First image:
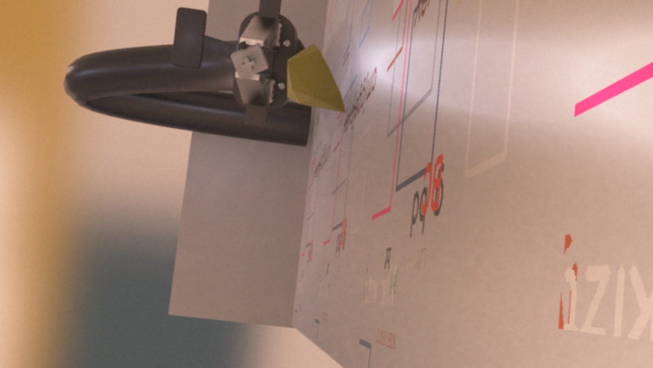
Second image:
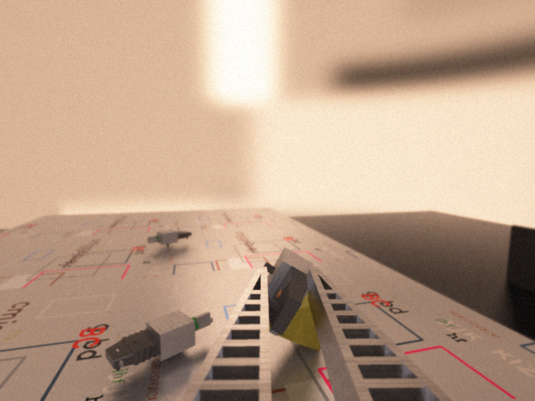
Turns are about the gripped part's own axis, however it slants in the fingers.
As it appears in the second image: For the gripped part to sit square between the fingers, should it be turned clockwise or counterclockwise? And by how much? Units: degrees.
30° counterclockwise
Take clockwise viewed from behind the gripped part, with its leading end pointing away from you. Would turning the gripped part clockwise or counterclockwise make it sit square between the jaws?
counterclockwise
